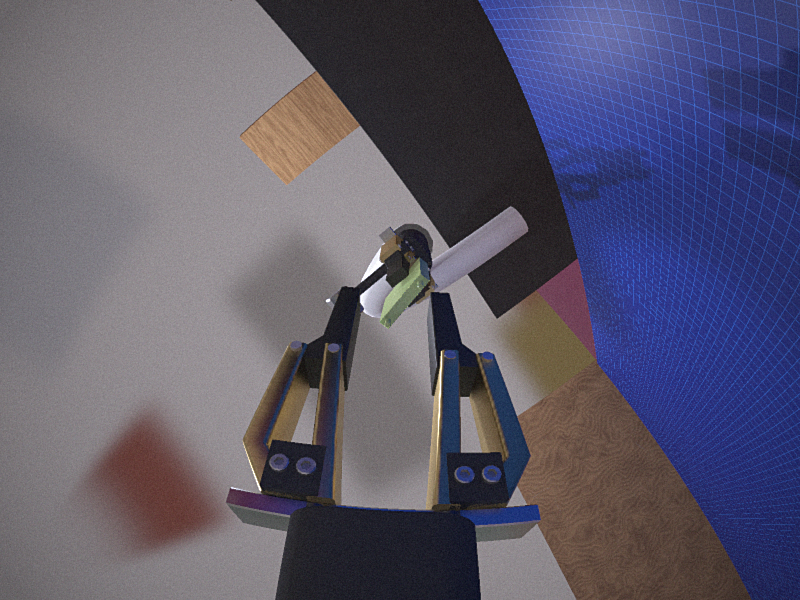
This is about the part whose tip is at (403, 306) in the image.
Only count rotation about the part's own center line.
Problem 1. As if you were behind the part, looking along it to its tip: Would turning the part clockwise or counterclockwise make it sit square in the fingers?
counterclockwise
